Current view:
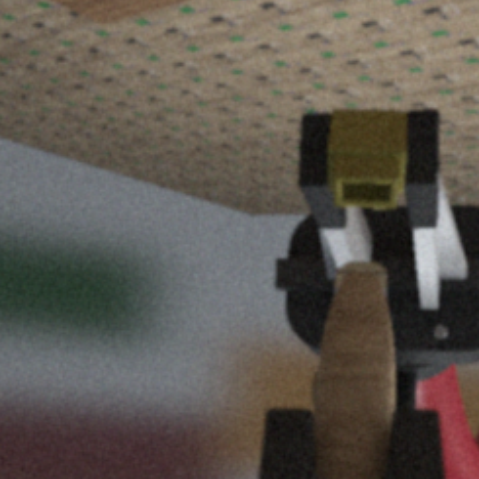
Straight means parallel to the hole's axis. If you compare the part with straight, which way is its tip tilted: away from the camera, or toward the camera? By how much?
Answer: Away from the camera, 2 degrees
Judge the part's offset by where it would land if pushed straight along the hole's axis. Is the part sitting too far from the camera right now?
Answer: Yes
